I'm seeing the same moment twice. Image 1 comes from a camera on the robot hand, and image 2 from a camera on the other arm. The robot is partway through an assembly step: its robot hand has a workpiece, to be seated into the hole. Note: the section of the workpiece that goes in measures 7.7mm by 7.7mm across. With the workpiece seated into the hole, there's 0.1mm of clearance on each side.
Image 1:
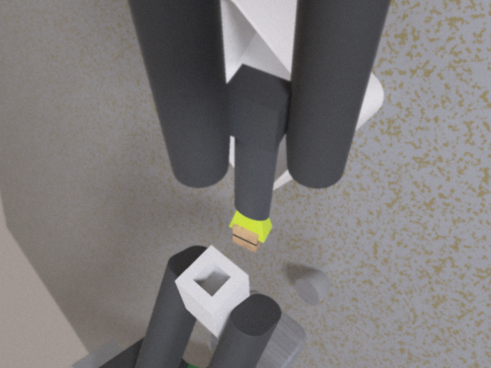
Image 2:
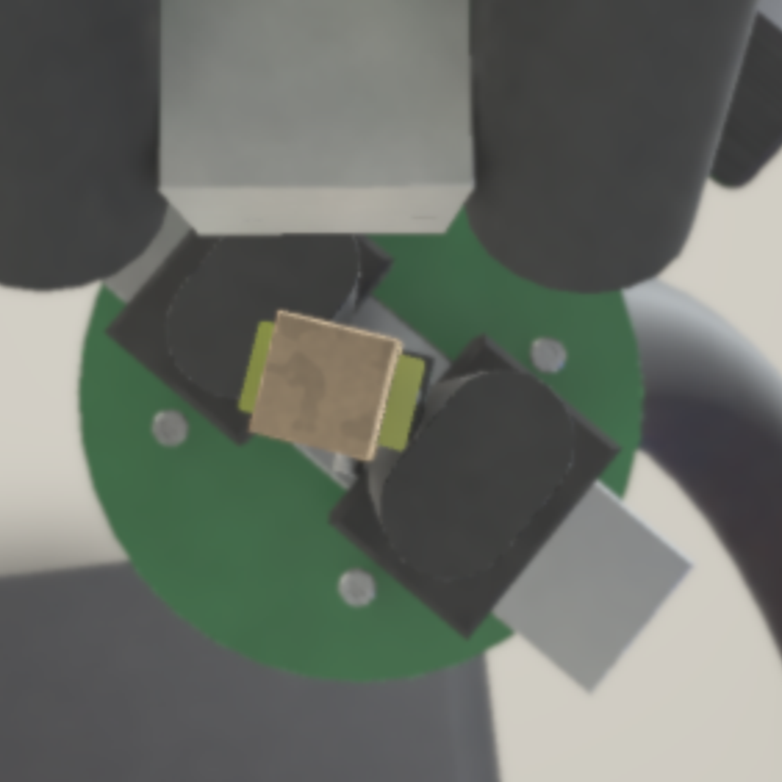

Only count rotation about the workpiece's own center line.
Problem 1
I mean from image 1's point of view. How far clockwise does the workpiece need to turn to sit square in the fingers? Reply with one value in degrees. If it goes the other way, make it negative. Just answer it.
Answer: -26
